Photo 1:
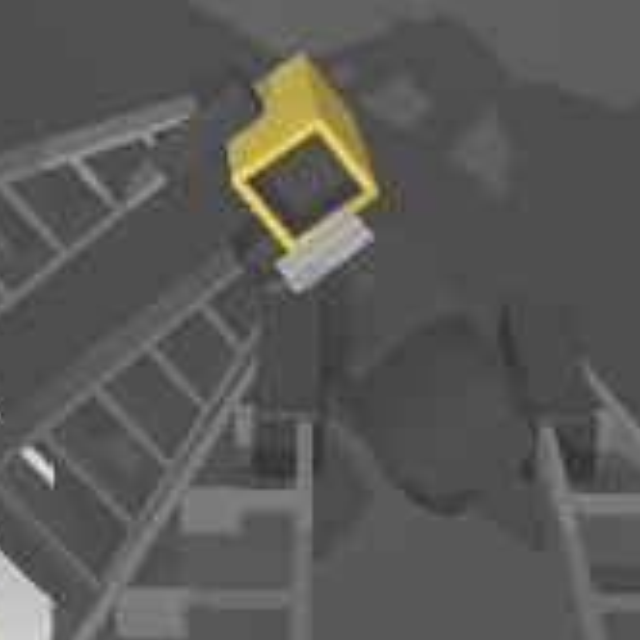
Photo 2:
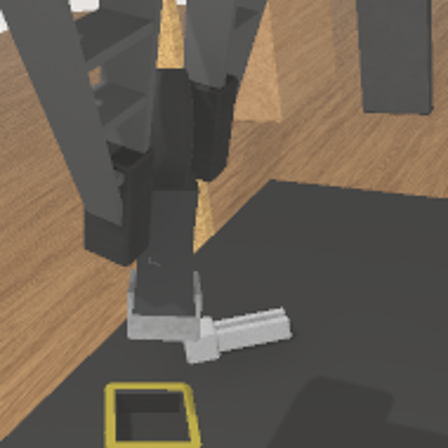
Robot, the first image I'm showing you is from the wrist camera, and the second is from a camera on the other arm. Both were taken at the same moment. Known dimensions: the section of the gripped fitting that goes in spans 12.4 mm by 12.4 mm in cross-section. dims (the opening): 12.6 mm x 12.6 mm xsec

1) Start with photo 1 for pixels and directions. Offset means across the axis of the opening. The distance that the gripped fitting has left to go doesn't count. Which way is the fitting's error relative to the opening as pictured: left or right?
Right
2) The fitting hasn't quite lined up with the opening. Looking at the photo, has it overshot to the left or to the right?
It has overshot to the right.
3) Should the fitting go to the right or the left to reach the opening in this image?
The left
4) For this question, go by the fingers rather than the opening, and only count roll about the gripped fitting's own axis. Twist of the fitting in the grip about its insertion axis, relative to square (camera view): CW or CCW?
CCW
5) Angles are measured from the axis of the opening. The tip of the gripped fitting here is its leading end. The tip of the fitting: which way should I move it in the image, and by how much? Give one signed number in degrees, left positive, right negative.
-13°
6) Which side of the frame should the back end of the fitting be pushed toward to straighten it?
Left
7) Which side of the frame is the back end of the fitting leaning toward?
Right
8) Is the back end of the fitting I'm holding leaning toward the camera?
Yes.
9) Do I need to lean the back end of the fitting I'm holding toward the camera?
No.
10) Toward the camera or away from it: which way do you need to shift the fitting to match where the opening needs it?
Toward
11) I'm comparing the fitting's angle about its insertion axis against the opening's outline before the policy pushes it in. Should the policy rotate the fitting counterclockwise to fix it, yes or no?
Yes.
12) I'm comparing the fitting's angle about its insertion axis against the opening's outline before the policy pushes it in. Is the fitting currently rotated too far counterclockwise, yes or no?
No.
